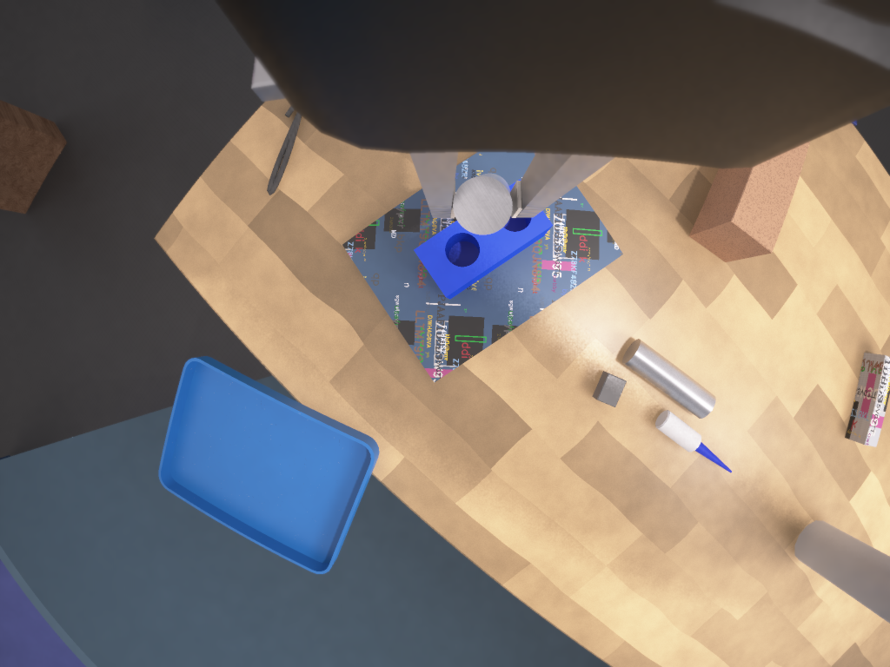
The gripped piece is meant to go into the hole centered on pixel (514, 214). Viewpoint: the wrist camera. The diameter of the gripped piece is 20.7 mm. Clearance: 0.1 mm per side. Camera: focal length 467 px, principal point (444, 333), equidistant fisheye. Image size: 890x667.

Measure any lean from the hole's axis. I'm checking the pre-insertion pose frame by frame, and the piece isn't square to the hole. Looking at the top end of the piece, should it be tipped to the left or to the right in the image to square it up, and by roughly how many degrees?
To the right, about 3°
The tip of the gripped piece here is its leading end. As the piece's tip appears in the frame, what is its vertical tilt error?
Tip tilted up
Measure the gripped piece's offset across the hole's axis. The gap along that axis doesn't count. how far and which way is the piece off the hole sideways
16.1 mm left
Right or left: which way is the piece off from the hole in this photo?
It's off to the left.
